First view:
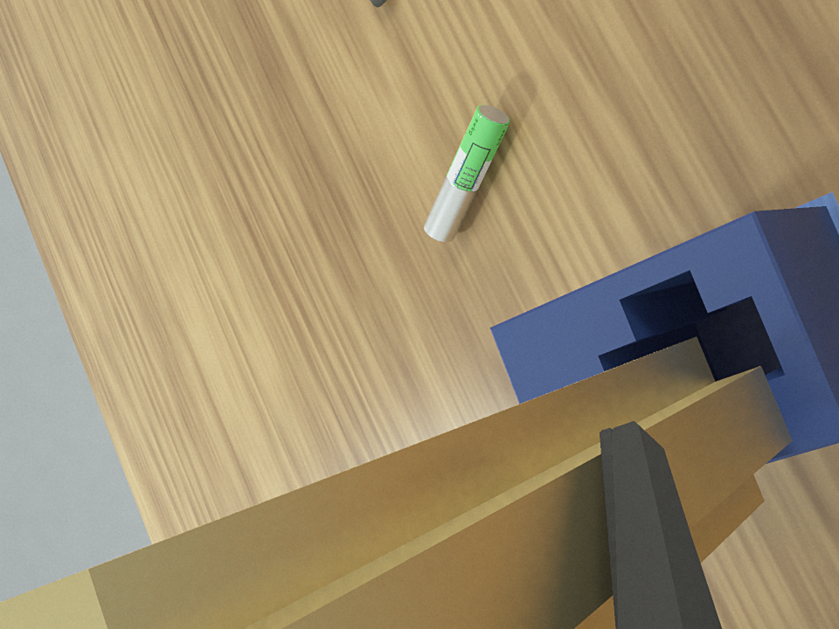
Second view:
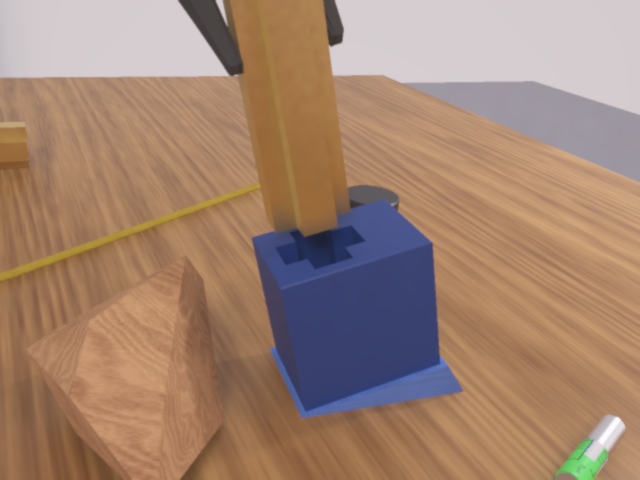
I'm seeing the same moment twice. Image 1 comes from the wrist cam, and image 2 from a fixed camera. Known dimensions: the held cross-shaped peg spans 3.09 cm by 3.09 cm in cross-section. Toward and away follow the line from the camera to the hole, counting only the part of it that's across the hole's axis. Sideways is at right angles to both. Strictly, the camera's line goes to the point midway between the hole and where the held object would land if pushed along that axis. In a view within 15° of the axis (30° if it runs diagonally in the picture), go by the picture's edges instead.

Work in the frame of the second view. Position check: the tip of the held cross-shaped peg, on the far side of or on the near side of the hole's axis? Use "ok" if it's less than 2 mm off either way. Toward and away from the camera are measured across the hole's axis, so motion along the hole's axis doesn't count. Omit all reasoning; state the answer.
far side
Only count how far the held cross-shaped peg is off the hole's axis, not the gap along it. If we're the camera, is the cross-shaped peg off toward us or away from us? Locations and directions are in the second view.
away from us
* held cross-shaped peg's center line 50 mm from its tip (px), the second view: (287, 93)
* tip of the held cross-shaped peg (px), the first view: (695, 429)
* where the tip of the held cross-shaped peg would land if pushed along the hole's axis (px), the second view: (311, 232)
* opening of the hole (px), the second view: (319, 244)
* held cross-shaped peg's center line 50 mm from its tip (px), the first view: (576, 502)
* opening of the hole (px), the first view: (686, 364)
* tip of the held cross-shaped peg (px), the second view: (308, 215)
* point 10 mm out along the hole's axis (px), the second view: (316, 221)
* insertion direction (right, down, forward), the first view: [0.56, -0.11, 0.82]
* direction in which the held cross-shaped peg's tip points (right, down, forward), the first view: [0.56, -0.11, 0.82]
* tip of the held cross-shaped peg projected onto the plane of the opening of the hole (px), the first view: (708, 420)
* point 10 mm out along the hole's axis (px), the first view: (667, 373)
